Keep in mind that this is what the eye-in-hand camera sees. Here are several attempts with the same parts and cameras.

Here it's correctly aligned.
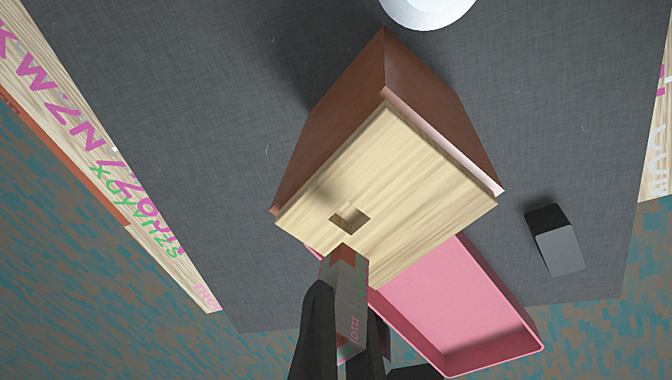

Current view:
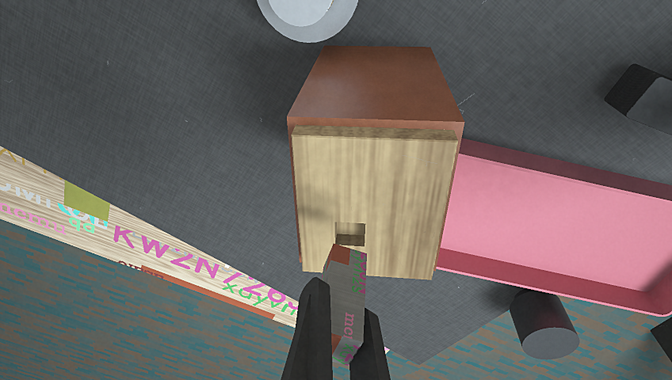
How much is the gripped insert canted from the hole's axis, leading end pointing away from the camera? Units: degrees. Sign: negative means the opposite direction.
0
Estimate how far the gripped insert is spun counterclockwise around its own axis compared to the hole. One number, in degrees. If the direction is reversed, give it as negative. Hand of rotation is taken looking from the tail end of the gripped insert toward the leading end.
-18
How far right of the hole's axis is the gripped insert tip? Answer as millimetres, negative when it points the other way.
-1
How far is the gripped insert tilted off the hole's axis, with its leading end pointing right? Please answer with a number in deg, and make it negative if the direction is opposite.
0
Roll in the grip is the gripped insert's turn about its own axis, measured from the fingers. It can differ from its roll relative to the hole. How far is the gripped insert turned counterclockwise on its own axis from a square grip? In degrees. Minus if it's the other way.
22
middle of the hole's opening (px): (349, 234)

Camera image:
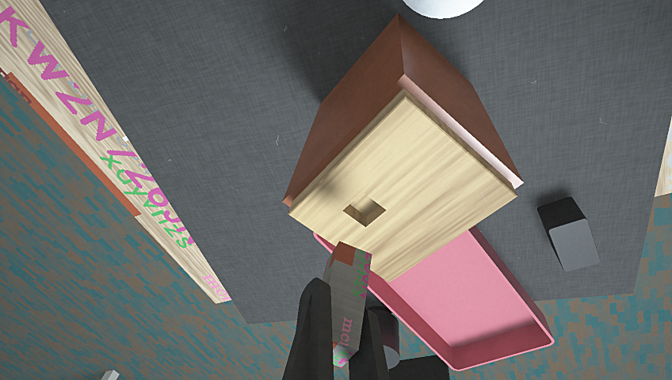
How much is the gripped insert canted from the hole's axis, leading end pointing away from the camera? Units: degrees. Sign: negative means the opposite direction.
-5
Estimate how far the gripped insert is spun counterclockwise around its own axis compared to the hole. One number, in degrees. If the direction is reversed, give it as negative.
17
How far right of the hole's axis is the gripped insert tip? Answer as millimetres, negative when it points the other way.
-4
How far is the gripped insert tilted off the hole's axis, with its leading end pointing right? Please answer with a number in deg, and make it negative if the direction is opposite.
3
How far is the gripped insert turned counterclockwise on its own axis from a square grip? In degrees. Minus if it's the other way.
17
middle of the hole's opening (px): (364, 210)

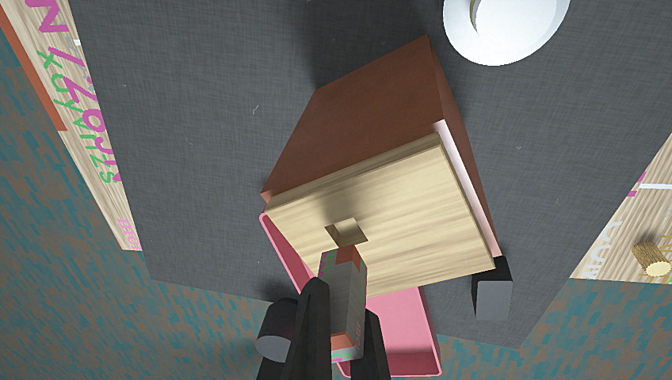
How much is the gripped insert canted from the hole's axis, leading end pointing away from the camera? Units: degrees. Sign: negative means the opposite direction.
2
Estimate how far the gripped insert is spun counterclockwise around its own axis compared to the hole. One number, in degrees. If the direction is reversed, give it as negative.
-4
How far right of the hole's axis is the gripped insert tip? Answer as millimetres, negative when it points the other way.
1
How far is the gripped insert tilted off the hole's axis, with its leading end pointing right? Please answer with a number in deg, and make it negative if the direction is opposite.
-3
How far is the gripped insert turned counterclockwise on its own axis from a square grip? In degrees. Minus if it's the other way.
-26
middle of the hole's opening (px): (346, 234)

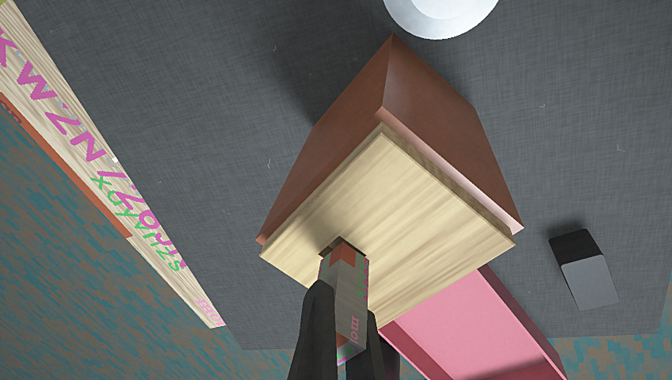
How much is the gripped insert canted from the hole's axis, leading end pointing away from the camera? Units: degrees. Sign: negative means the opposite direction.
0
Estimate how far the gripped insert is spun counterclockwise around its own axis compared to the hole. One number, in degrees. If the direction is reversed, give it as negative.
-1
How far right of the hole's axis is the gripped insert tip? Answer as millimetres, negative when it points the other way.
1
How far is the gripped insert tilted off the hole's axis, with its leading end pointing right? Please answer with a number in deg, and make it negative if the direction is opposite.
-3
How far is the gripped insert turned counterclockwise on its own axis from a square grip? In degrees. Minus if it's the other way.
0
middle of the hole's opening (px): (341, 254)

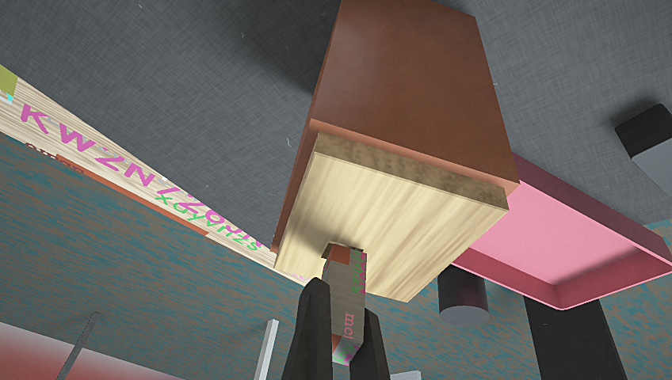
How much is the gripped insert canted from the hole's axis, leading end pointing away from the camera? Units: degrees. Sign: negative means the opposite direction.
15
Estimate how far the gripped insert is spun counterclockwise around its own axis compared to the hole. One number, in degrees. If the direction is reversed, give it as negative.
0
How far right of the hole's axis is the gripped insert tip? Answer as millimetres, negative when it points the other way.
1
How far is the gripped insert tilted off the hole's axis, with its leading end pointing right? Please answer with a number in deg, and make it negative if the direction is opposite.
0
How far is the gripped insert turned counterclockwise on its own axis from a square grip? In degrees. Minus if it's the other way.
21
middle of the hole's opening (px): (341, 253)
